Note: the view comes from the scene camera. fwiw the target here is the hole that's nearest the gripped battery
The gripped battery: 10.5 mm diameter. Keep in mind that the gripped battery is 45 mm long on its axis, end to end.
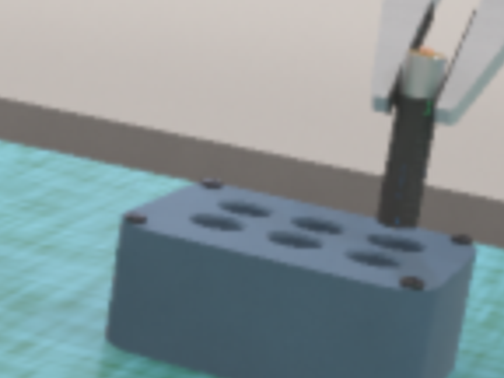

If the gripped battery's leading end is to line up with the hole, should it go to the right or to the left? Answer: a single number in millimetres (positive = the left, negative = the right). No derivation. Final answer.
-0.8
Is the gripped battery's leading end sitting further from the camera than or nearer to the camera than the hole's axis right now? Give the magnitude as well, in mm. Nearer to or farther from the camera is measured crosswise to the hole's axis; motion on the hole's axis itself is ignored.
Can't tell exactly from this view: probably between 8.0 mm nearer and 8.0 mm further. A closer look or another angle would help.
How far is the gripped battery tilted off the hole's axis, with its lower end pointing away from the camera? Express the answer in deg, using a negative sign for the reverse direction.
0
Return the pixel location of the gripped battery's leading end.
x=396, y=224
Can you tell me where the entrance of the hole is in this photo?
x=395, y=242
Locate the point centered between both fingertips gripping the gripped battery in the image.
x=411, y=110
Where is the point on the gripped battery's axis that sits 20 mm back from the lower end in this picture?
x=409, y=148
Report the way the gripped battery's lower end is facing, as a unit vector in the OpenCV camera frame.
[-0.12, 0.96, 0.25]
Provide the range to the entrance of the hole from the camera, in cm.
41.5 cm
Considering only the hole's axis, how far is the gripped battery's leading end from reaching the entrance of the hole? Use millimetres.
4.8 mm
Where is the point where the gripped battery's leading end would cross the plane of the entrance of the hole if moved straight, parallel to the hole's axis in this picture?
x=392, y=242
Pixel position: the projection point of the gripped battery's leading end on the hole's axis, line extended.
x=399, y=225
